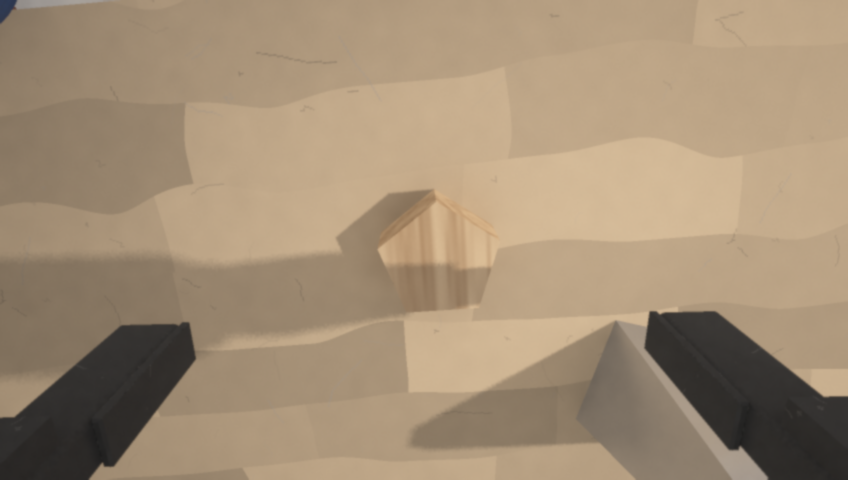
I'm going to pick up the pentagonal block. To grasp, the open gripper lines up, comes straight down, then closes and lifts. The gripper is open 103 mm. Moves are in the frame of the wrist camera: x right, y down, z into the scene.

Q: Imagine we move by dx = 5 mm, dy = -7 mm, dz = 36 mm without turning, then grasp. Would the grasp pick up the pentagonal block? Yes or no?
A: No

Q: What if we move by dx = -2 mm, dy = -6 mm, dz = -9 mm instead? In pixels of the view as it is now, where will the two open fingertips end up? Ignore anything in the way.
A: (165, 320) and (656, 308)

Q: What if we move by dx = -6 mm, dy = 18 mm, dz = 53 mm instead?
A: (248, 362) and (558, 355)

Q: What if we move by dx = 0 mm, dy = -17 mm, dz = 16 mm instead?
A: (222, 263) and (618, 254)

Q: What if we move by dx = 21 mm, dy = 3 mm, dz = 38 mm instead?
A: (321, 326) and (659, 318)
